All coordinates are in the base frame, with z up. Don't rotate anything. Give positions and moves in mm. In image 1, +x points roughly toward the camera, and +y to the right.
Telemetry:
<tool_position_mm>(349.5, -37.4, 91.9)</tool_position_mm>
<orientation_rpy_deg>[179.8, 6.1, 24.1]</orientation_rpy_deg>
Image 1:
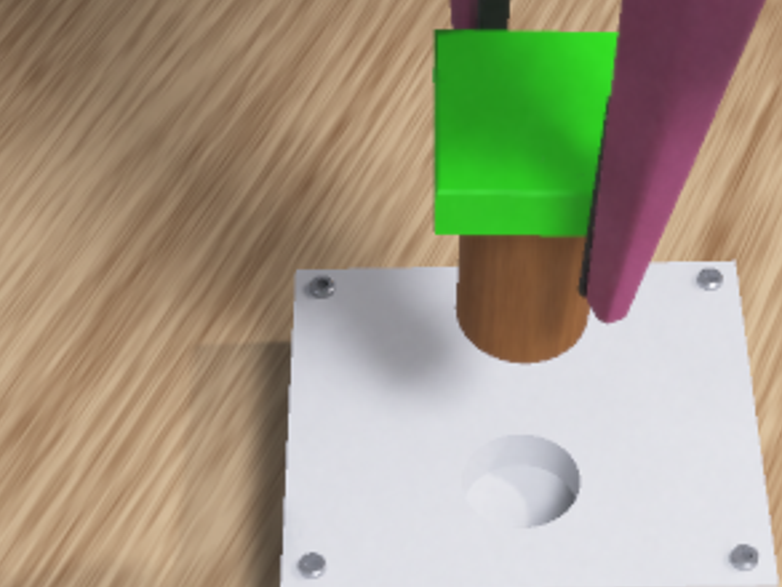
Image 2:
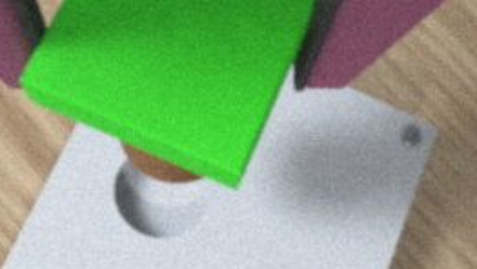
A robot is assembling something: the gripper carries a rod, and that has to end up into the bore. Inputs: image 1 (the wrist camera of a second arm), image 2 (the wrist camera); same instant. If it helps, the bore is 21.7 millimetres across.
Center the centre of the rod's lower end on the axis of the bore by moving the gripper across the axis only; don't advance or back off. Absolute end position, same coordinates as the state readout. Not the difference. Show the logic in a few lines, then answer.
Now at (349.5, -37.4, 91.9)
Move by (-1.5, 0.8, 0.0)
x: 349.5 - 1.5 = 348.0
y: -37.4 + 0.8 = -36.6
z: 91.9 + 0.0 = 91.9
Answer: (348.0, -36.6, 91.9)

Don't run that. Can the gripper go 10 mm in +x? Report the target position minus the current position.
(10.0, 0.0, 0.0)
